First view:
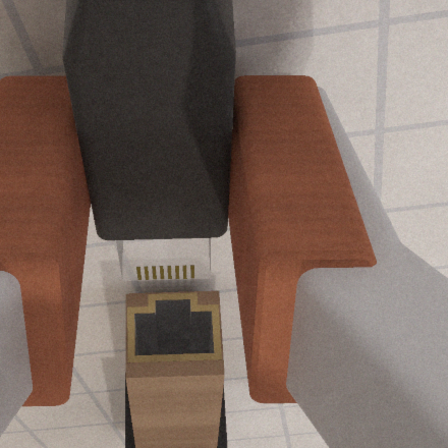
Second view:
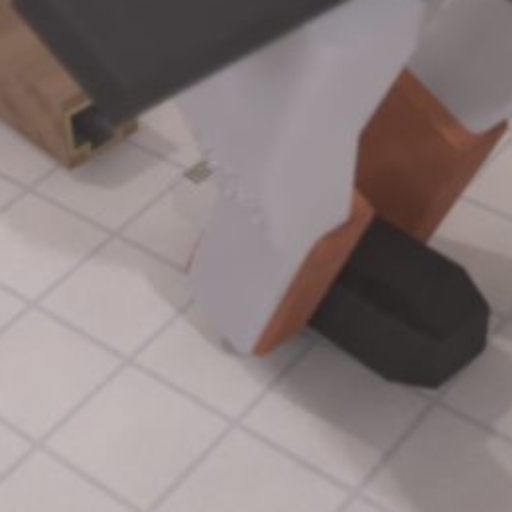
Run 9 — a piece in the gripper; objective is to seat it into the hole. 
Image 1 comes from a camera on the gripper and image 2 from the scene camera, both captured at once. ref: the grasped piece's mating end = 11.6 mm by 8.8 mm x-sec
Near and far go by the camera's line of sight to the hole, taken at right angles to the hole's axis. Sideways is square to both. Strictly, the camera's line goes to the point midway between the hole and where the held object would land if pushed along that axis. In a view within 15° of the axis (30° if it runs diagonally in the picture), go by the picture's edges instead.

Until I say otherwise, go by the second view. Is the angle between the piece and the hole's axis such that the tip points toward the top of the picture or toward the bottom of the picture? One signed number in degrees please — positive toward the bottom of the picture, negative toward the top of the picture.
1

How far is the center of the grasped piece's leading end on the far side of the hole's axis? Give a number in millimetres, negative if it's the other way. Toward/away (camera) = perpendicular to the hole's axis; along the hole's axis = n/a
1

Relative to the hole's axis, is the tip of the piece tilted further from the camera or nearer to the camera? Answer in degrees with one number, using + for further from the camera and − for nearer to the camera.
-1

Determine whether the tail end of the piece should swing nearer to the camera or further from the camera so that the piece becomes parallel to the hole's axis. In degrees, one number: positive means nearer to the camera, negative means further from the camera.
1

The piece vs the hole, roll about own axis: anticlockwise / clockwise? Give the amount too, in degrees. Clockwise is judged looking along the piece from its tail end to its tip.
Clockwise, 1°
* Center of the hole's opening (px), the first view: (173,333)
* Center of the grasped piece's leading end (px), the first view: (166,259)
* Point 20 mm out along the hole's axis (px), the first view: (172,270)
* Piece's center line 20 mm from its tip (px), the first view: (160,172)
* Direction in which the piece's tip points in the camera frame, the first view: [0.02, 0.53, 0.85]
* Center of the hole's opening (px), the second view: (100,116)
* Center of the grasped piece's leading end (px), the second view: (198,177)
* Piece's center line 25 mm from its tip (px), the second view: (318,254)
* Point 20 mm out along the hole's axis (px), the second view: (180,170)
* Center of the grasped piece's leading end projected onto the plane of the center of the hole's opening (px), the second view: (104,114)
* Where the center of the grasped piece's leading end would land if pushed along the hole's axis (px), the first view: (168,333)

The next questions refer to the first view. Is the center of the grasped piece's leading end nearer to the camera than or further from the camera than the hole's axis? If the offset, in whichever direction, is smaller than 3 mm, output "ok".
ok
